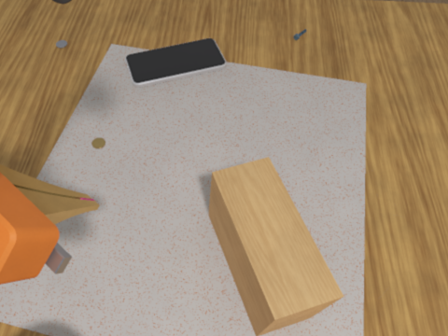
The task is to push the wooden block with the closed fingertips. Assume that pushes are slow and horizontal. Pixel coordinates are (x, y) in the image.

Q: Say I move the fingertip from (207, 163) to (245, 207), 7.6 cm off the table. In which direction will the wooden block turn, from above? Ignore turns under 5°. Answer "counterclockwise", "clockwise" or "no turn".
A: no turn
